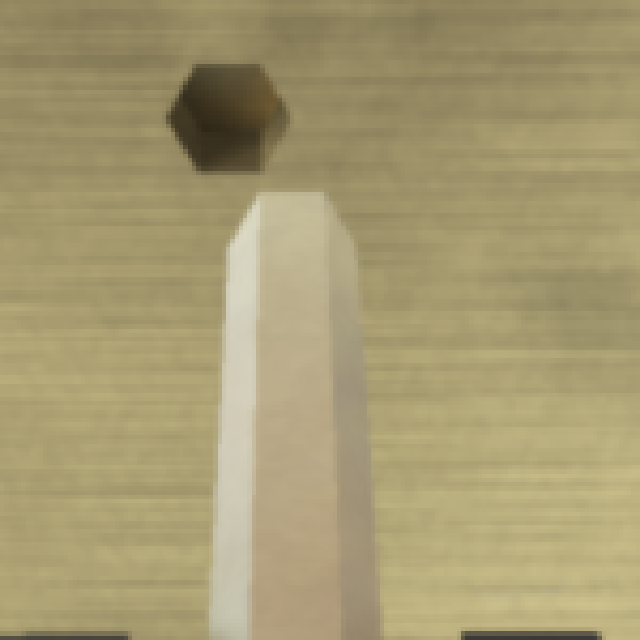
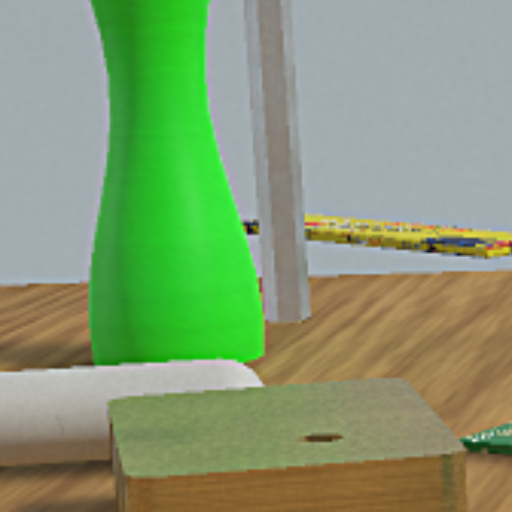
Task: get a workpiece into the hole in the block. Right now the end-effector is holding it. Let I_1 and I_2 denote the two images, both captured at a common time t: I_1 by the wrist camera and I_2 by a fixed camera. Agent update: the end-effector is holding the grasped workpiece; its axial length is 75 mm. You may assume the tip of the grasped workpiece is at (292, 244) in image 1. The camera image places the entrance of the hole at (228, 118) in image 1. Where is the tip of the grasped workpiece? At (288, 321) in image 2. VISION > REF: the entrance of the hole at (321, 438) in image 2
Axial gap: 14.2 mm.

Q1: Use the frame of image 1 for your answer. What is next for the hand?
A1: Shift the workpiece 3.1 mm to the left and 1.4 mm toward the viewer. Then guide it straight in.
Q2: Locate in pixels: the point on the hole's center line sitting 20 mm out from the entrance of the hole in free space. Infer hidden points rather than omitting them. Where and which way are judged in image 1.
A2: (220, 254)
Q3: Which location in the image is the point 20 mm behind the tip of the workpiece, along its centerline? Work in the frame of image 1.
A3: (294, 414)
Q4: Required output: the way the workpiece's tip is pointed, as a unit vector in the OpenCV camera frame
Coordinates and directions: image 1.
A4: [-0.02, -0.51, 0.86]
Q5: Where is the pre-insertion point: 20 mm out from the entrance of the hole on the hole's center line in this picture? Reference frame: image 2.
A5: (310, 272)
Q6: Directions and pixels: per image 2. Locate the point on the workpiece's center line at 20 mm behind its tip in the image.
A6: (276, 151)
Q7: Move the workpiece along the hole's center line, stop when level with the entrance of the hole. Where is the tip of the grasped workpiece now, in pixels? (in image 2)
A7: (295, 437)
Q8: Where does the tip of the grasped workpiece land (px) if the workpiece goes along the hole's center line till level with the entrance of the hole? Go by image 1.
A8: (291, 150)
